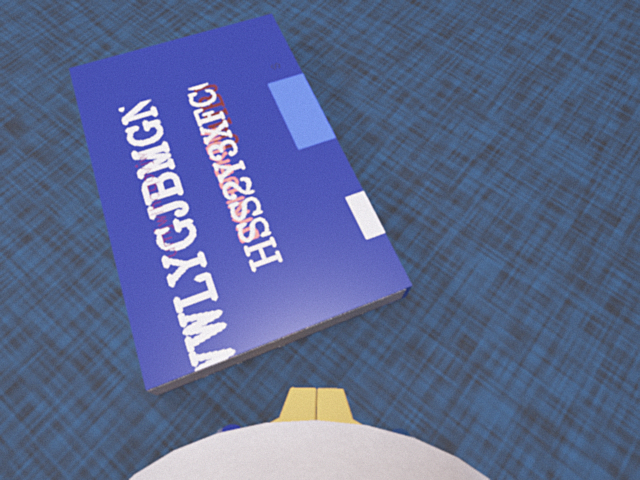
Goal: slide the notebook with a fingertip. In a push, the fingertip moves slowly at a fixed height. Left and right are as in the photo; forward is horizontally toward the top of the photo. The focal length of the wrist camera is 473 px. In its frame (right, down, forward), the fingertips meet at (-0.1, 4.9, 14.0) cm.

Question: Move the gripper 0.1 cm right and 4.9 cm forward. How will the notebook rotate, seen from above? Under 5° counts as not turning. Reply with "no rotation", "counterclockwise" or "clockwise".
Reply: counterclockwise
